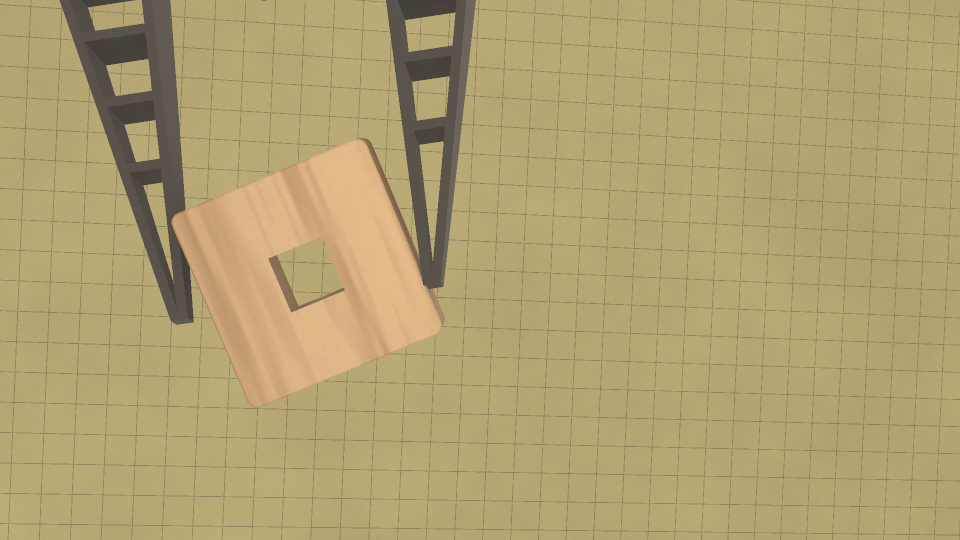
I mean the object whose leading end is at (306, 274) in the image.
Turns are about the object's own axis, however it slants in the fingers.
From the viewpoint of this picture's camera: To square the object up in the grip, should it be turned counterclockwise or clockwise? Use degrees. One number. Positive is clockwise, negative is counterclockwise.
14
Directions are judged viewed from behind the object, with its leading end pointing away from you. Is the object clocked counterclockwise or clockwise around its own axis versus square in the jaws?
Clockwise
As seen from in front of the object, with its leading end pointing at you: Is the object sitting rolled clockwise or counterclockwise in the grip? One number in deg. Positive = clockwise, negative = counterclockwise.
-14
